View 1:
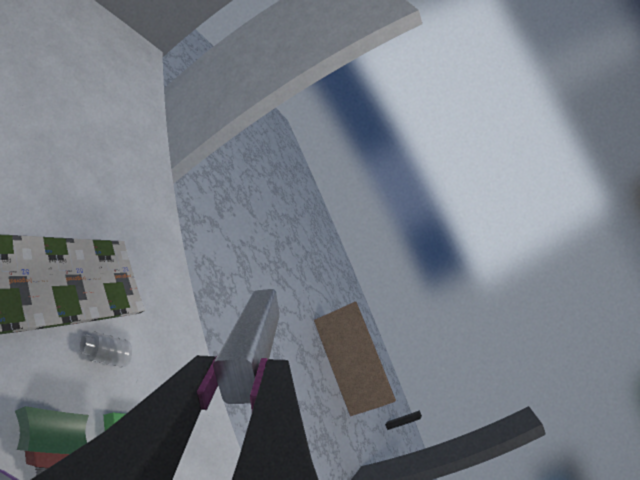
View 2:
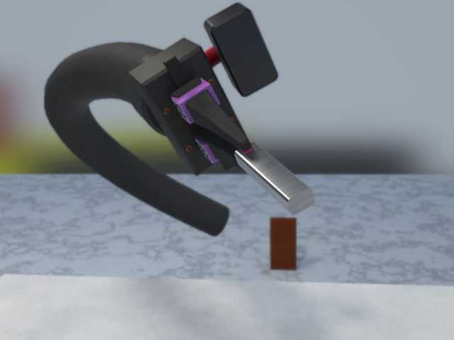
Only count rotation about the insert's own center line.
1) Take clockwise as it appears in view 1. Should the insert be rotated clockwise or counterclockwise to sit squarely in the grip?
Clockwise
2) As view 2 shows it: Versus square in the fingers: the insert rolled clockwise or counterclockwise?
Clockwise
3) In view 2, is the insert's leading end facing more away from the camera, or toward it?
Toward
